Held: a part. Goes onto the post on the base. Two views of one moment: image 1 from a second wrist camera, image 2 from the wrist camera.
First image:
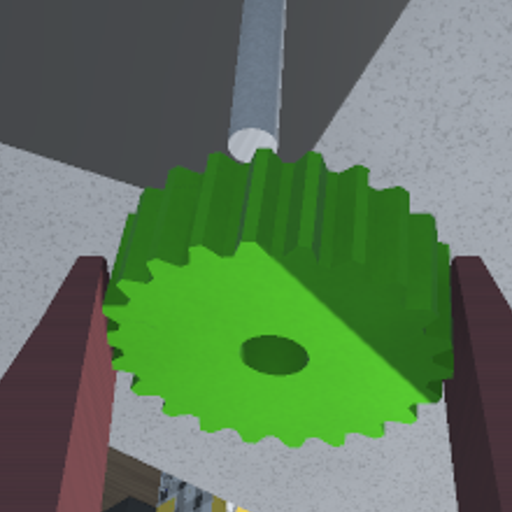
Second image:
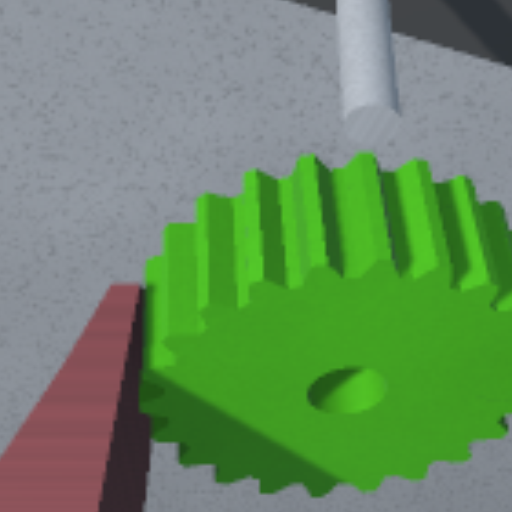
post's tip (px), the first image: (252, 146)
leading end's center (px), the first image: (285, 261)
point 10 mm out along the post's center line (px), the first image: (247, 202)
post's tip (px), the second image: (372, 124)
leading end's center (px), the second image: (333, 282)
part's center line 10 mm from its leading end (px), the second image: (344, 367)
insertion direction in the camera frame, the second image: [-0.04, -0.67, 0.74]
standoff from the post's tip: 20.4 mm
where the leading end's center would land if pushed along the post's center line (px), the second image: (327, 134)
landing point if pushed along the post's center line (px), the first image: (291, 139)
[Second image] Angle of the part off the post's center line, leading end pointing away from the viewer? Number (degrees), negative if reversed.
1
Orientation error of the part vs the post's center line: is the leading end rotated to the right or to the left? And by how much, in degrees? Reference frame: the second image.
left, 4 degrees
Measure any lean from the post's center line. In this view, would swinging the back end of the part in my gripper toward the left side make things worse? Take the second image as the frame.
No
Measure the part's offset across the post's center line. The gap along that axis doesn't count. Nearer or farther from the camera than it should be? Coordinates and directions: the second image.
farther
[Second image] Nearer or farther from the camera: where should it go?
nearer
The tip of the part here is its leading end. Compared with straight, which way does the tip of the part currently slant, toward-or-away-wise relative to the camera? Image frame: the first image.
Toward the camera
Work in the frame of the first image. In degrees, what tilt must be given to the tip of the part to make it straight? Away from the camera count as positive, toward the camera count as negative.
+2°
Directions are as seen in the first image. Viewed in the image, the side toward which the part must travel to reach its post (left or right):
Left
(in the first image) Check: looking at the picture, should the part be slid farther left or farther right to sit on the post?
Farther left
